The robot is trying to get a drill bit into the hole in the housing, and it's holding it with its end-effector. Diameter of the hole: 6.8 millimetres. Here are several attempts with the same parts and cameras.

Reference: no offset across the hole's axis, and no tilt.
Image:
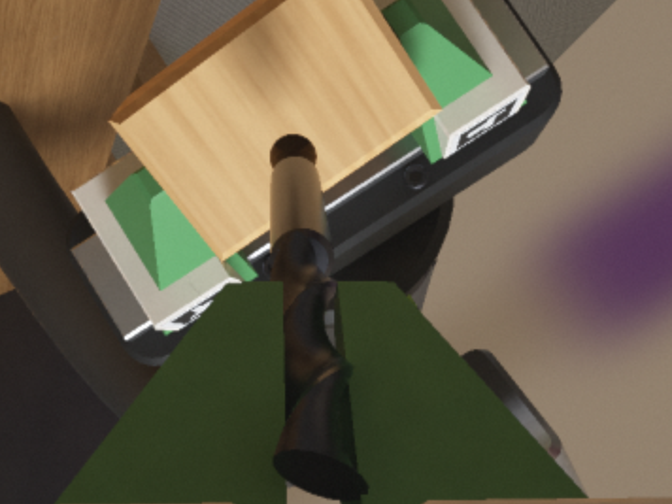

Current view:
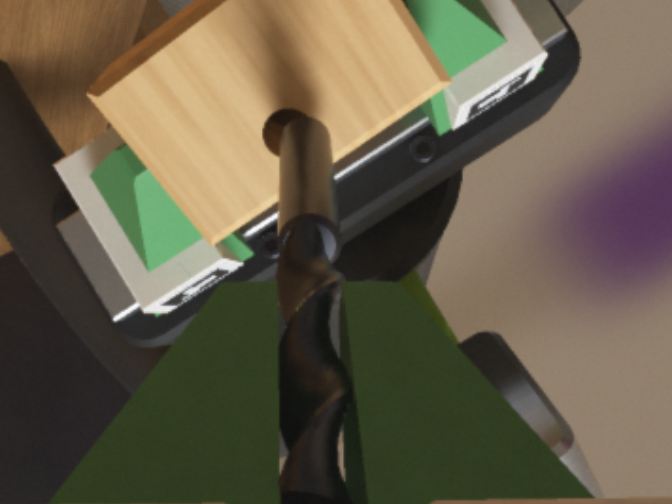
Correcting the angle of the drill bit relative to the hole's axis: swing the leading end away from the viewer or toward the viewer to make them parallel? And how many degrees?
Away, 4 degrees
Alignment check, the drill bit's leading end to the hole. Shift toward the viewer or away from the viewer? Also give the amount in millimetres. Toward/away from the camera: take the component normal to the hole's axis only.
0 mm
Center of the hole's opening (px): (288,133)
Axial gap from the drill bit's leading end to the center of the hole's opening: 3 mm
